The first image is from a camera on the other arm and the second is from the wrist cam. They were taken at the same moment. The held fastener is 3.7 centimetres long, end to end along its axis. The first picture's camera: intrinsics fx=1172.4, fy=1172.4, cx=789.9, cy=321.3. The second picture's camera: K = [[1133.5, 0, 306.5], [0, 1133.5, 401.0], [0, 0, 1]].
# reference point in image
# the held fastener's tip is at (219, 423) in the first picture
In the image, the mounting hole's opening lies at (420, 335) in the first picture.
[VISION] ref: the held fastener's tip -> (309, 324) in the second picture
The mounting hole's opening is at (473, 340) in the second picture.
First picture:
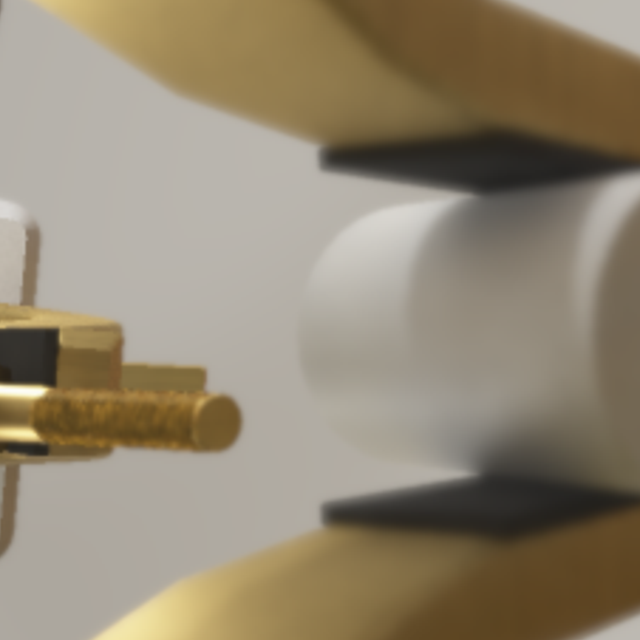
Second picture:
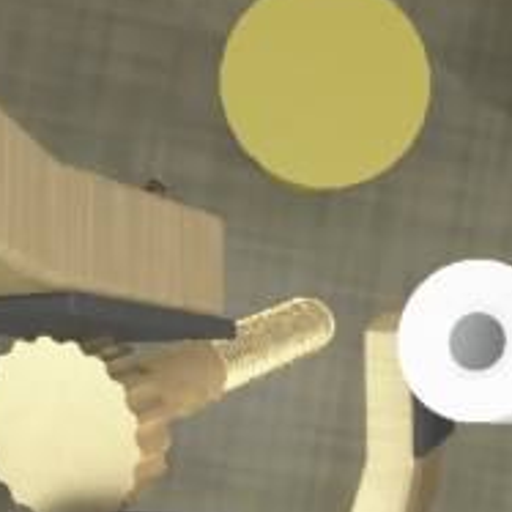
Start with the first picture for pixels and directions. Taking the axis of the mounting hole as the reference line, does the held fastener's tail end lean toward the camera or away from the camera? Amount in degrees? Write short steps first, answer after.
Tip at (219, 423)
20 mm back along its center line: (54, 415)
If it were straight, that would be at (114, 414)
The difference has a component of 63.8 px toward the camera
At about 12.17 px/mm, that's 63.8 / 12.17 = 5.2 mm
Its tail end leans asin(5.2 / 20) = 15° that way, so its tip points away from the camera
Final answer: toward, 15°
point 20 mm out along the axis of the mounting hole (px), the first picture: (269, 337)
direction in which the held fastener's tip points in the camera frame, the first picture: [0.92, 0.00, -0.39]
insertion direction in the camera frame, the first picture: [0.78, -0.01, -0.62]
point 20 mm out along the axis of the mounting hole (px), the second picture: (409, 325)
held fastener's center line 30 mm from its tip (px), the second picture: (118, 406)
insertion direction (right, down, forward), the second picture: [0.43, 0.02, 0.90]
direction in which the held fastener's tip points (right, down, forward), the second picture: [0.42, -0.24, 0.87]
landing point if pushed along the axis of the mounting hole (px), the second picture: (412, 344)
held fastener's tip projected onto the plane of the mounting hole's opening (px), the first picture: (410, 439)

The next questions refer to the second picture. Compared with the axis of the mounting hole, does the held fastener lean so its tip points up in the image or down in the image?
up

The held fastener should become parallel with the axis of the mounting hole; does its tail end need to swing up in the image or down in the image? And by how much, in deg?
up, 15°

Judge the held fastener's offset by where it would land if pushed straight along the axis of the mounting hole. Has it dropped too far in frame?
Yes

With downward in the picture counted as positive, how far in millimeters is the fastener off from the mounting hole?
+1.8 mm
